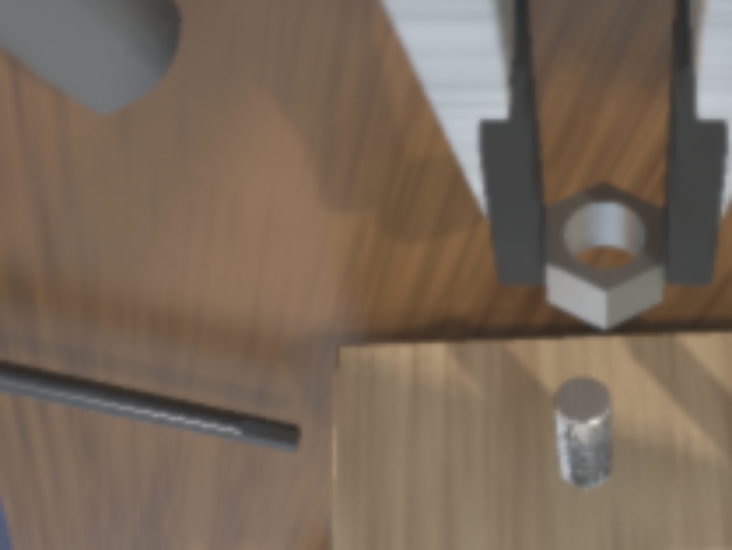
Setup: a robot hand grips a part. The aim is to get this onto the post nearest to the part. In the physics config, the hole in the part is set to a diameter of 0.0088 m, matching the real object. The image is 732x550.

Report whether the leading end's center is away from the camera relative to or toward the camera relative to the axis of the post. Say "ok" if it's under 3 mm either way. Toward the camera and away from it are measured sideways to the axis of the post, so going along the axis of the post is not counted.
ok
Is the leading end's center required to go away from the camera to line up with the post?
no
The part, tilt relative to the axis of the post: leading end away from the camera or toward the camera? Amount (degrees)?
0°
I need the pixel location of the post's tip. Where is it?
x=582, y=400
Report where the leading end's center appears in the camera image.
x=604, y=276
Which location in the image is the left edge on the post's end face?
x=554, y=400
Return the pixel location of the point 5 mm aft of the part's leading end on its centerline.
x=604, y=246
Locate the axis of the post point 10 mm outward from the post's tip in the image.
x=581, y=356
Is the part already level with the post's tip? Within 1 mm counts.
no
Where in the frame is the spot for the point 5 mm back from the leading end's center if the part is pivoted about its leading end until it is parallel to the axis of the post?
x=604, y=246
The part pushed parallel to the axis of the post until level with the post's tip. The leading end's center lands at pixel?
x=605, y=394
